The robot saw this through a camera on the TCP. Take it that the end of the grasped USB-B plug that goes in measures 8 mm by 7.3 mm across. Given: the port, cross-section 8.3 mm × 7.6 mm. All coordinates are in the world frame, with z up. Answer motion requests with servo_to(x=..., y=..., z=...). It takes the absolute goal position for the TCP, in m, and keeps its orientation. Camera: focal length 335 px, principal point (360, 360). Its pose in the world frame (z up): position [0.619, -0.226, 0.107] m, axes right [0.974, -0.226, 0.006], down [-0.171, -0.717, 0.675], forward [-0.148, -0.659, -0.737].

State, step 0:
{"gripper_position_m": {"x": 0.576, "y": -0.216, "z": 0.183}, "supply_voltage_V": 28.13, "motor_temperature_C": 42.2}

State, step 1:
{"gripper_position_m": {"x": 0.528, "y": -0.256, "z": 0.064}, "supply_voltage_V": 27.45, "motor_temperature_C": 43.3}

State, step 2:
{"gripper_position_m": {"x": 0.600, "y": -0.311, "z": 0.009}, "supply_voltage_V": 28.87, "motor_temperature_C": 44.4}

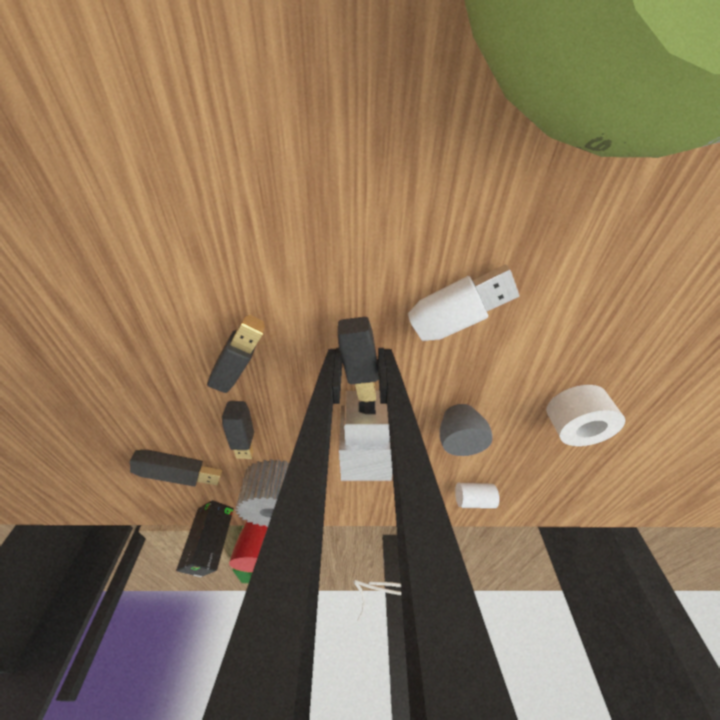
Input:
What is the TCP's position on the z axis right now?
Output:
0.009 m
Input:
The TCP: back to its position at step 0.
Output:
servo_to(x=0.576, y=-0.216, z=0.183)
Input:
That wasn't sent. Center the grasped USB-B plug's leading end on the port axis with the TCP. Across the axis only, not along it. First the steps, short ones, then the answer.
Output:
Now at {"x": 0.600, "y": -0.311, "z": 0.009}
Move by {"x": 0.000, "y": 0.000, "z": 0.001}
x: 0.600 + 0.000 = 0.600
y: -0.311 + 0.000 = -0.311
z: 0.009 + 0.001 = 0.010
So: servo_to(x=0.600, y=-0.311, z=0.010)
